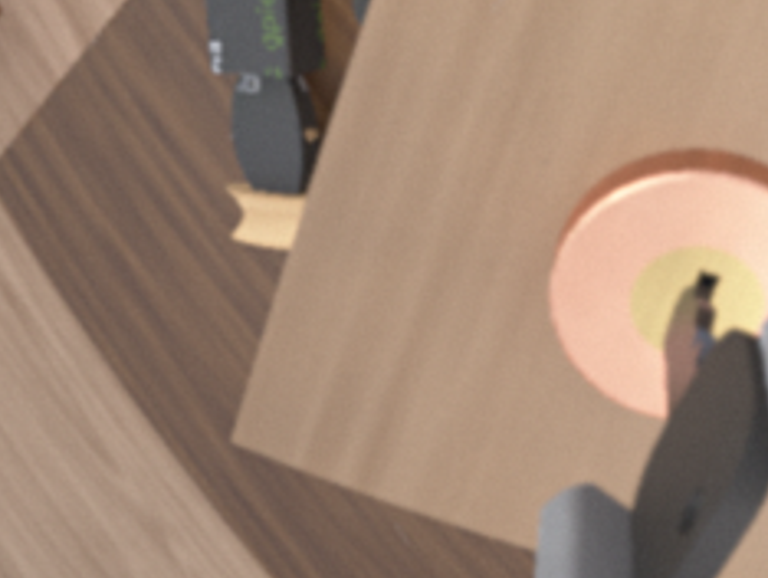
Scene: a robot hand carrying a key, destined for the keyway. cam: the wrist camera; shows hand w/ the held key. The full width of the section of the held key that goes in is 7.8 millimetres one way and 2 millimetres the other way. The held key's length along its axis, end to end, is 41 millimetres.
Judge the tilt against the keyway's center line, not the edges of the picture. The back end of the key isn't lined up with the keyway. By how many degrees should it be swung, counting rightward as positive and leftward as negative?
-2°
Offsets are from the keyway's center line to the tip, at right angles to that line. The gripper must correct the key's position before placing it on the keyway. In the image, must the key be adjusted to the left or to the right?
To the right
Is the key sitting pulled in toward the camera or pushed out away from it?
Pulled in toward the camera, 3.1 mm.
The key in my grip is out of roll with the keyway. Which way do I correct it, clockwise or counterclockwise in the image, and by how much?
Counterclockwise, by 6°.
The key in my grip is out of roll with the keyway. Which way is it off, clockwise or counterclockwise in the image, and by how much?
Clockwise, by 6°.
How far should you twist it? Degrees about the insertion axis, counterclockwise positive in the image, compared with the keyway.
+6
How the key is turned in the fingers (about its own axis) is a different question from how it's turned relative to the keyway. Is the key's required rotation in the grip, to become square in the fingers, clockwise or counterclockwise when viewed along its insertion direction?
Clockwise
